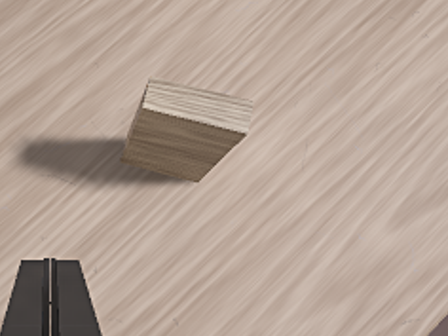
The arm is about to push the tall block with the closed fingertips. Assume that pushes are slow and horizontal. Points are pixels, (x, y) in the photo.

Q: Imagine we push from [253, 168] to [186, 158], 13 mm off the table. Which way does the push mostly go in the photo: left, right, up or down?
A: left

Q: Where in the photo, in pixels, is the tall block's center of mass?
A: [177, 136]

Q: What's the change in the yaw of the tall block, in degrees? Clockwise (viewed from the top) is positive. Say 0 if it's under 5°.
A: 0
